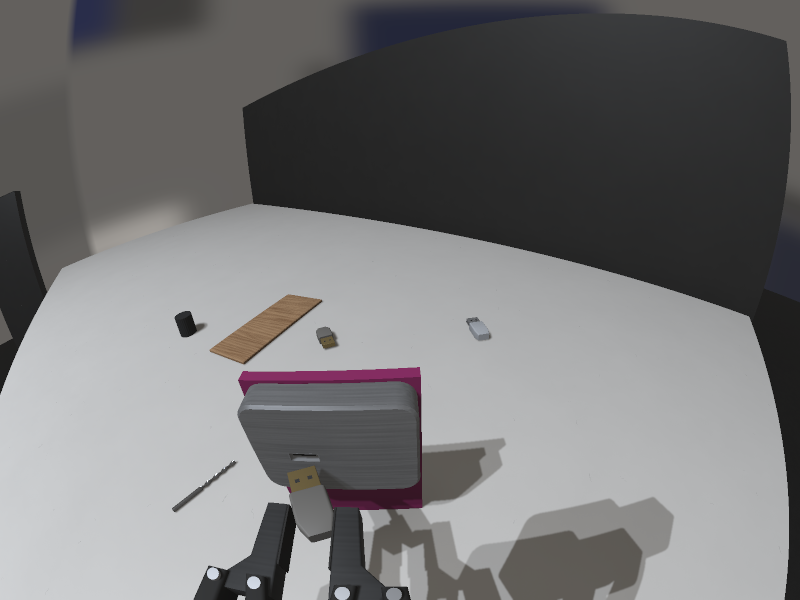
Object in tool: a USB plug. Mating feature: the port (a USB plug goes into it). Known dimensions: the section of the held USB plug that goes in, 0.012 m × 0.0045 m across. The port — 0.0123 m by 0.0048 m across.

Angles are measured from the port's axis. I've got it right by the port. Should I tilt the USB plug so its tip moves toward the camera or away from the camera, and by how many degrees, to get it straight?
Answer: Tip toward the camera, 11°
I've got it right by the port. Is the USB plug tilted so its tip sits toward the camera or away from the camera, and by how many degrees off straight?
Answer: Tip away from the camera, 11°
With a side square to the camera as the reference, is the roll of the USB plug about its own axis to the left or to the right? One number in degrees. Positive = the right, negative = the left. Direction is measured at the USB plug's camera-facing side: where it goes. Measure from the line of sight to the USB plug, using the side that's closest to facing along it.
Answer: -5
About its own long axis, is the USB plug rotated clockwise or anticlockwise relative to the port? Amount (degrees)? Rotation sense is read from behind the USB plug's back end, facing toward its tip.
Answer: 0°
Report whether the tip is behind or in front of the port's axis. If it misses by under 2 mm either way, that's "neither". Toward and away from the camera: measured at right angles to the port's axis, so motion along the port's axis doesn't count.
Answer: Behind
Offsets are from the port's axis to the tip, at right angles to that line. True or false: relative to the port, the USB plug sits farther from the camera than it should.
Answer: True
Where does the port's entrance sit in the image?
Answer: [304, 457]
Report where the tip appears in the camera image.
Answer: [302, 472]
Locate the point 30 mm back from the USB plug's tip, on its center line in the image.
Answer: [320, 531]
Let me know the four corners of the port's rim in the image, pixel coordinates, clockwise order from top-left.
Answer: [288, 453], [317, 454], [320, 461], [291, 460]
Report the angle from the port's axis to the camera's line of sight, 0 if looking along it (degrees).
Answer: 55°
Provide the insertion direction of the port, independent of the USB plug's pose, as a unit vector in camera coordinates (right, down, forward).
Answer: [-0.03, -0.45, 0.89]
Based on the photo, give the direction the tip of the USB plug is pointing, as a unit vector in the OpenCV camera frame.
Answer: [-0.41, -0.36, 0.84]
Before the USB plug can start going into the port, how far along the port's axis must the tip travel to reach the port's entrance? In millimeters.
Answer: 3.8 mm
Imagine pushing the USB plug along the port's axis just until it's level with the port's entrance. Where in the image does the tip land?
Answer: [303, 464]
